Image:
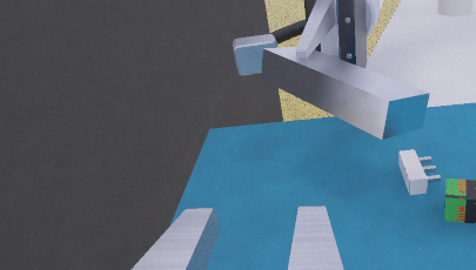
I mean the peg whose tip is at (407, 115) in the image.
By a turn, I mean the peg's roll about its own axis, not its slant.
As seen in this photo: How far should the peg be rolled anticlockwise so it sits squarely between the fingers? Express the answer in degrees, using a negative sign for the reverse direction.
14
